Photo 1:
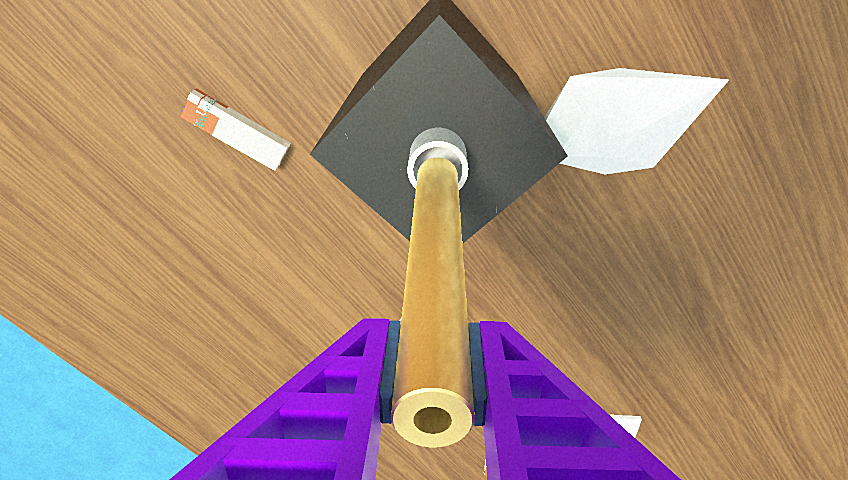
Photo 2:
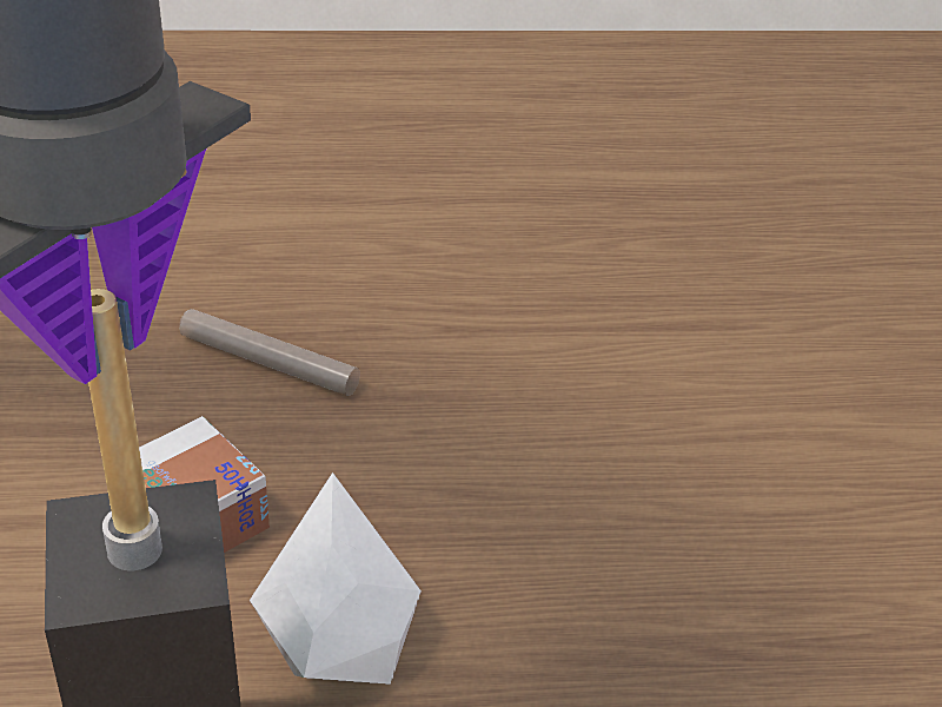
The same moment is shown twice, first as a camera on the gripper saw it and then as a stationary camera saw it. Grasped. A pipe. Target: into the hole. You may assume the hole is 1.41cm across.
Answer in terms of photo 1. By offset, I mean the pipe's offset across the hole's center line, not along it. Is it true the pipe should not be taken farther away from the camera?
Yes
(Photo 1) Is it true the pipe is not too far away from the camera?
No
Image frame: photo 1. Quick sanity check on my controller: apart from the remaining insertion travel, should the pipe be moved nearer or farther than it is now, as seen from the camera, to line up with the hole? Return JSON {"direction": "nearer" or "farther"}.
{"direction": "nearer"}
